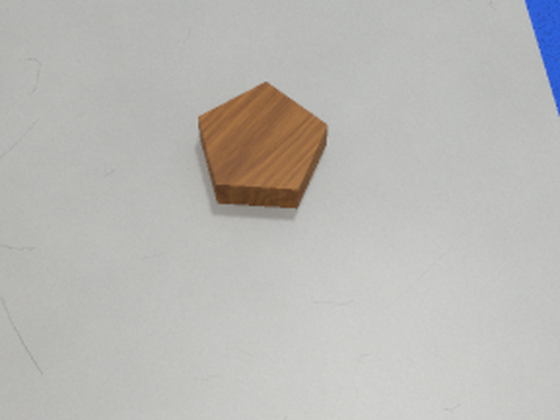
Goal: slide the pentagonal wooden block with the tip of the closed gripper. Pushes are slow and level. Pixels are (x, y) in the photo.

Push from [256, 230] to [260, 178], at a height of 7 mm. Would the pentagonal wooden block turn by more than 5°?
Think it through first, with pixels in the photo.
In the photo, it goes mostly up.
The center of mass is at [261, 148].
The push's line passes through the center of mass.
Pushing up, through the center of mass, slides it with almost no turn.
Answer: No.
